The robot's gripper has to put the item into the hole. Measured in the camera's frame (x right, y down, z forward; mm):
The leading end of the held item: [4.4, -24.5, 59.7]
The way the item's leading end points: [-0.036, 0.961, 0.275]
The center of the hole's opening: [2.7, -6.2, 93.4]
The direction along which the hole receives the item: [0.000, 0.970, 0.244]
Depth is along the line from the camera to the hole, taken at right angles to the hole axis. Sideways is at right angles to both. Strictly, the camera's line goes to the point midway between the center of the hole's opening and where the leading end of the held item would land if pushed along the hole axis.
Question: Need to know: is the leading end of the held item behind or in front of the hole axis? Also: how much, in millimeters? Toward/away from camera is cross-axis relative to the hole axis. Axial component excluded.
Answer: 28.1 mm in front
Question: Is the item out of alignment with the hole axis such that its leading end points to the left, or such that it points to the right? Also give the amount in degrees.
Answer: 2.1° left
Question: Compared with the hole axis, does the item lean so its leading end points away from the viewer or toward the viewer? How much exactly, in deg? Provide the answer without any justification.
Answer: 1.8° away
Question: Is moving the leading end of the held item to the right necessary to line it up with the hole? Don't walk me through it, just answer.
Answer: No
